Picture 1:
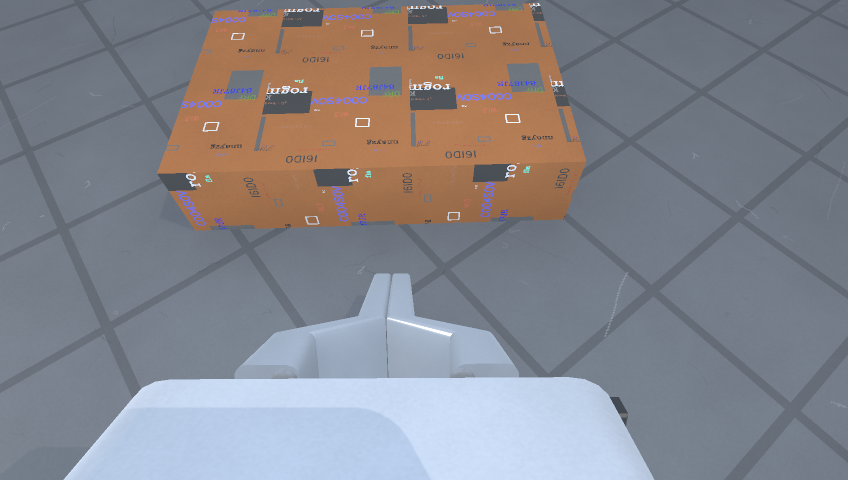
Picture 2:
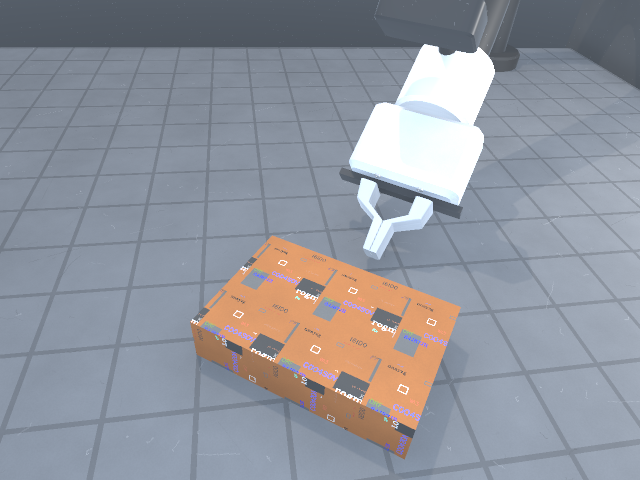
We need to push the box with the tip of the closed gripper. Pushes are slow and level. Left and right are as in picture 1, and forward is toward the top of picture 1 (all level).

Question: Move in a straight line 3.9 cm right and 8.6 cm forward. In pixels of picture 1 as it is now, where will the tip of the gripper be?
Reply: [497, 112]

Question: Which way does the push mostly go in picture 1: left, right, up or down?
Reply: up

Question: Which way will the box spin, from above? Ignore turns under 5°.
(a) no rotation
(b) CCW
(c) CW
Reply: b
